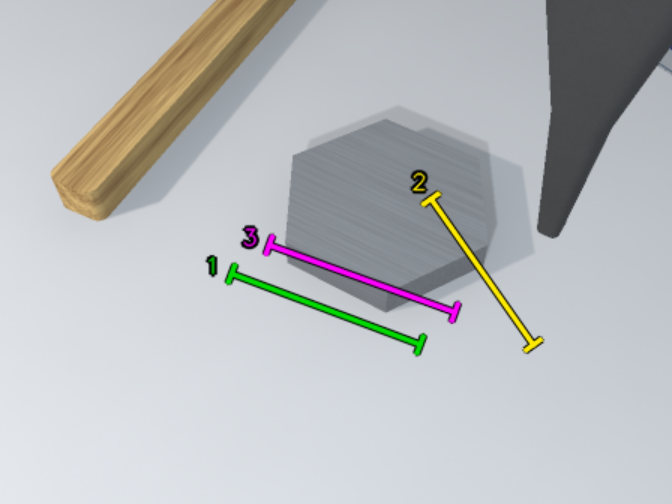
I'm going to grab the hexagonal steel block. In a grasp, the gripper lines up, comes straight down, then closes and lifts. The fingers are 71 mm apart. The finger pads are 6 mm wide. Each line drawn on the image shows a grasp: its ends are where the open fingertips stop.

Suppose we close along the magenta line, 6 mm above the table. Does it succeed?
No.
